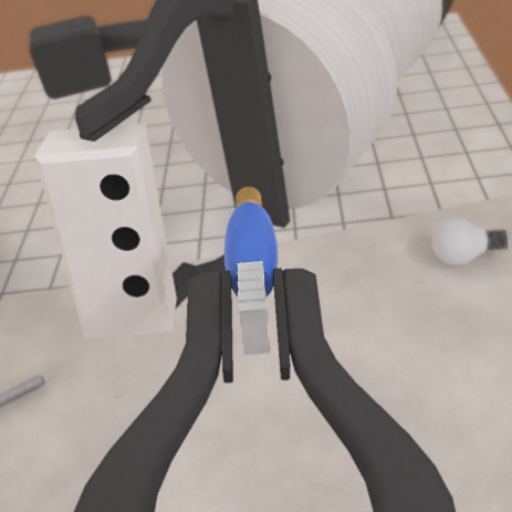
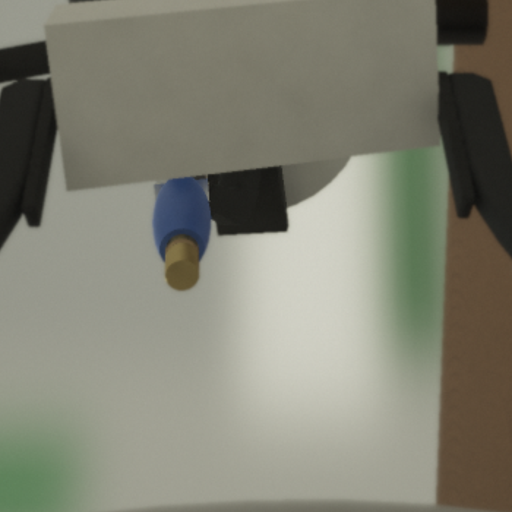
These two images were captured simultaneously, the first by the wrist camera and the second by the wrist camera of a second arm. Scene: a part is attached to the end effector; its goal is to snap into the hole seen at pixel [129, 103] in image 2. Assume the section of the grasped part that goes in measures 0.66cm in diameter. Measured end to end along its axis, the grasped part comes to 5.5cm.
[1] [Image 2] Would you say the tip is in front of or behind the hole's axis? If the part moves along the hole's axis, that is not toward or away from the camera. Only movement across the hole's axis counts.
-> Behind
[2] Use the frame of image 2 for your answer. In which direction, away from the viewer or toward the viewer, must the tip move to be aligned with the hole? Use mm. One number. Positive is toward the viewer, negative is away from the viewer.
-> 34.3
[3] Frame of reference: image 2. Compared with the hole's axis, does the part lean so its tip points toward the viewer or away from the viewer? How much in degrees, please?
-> 0.3 degrees away
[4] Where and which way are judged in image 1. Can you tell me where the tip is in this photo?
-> (248, 197)
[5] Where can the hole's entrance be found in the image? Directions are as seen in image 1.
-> (114, 187)
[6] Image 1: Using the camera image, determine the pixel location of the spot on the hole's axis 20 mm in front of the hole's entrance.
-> (102, 224)
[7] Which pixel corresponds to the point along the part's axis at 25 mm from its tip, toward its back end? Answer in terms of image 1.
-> (250, 248)
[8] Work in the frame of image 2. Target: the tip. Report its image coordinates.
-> (182, 275)
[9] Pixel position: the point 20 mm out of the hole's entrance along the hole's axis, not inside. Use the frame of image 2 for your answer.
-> (132, 74)
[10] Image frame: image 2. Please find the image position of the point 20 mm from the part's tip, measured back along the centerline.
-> (181, 229)
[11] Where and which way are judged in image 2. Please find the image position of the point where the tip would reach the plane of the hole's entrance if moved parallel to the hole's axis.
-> (182, 278)
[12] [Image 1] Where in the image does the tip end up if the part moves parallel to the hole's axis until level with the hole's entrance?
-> (248, 195)
